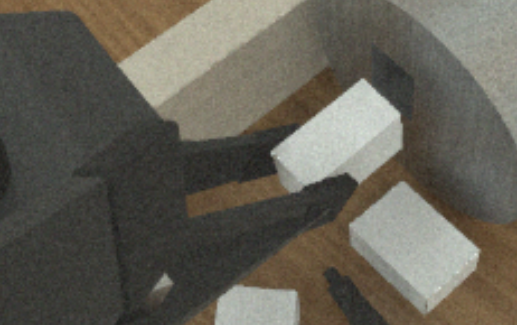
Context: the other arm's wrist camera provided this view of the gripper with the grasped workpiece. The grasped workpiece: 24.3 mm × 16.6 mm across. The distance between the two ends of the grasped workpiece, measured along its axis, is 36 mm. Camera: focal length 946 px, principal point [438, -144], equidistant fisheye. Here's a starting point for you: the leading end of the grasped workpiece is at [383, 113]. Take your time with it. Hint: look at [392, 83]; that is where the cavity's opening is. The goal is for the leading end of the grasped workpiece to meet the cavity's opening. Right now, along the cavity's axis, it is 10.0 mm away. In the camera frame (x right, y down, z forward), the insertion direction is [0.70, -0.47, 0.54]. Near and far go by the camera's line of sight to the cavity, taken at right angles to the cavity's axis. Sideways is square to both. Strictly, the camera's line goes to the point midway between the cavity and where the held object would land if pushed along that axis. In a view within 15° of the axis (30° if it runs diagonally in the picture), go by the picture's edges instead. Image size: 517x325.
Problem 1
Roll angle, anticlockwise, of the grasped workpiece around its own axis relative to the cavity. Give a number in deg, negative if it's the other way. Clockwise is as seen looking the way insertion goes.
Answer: -2.0
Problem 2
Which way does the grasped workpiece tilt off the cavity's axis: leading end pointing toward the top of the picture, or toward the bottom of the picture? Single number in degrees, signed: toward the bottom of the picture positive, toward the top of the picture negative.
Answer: -0.6
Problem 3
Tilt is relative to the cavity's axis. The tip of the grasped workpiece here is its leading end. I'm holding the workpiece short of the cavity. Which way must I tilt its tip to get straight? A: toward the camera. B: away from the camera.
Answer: B
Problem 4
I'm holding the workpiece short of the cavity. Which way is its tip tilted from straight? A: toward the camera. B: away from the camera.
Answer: A
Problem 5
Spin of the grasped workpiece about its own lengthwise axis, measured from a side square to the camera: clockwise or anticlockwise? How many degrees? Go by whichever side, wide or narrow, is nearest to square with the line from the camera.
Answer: 20.4 degrees anticlockwise
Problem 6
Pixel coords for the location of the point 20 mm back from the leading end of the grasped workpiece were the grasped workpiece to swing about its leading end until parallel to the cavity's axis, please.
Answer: [334, 152]
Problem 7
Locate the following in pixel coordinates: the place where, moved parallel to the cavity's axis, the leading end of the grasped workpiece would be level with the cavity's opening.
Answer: [406, 94]
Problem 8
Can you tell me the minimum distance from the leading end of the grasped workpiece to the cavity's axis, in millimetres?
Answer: 6.5
